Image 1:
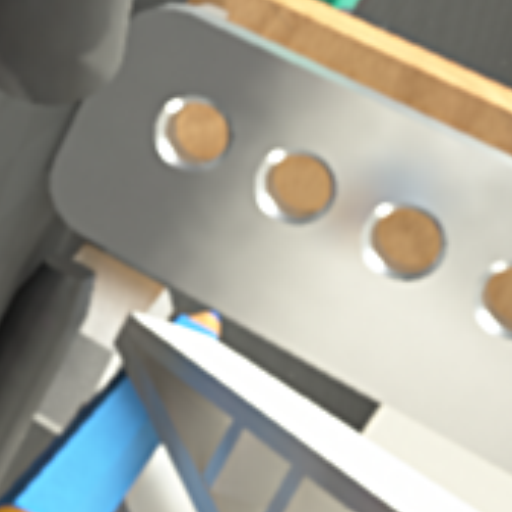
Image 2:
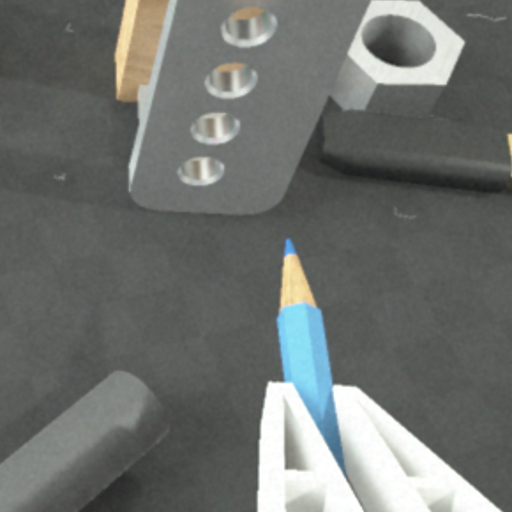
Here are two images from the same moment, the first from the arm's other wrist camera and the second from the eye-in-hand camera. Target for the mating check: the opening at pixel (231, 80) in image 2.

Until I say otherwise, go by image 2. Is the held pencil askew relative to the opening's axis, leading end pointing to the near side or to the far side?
far side
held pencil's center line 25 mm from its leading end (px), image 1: [166, 372]
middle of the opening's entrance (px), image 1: [403, 242]
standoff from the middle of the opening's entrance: 26.6 mm
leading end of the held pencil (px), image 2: [288, 240]
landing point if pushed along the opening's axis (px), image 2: [272, 123]
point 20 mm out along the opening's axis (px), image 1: [368, 274]
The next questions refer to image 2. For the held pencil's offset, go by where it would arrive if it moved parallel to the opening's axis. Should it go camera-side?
Yes.
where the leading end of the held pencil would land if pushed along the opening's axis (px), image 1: [274, 269]
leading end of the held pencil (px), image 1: [213, 314]
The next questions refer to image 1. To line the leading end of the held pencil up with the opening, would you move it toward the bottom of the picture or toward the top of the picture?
up
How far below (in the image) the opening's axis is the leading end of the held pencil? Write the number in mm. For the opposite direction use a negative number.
5.1
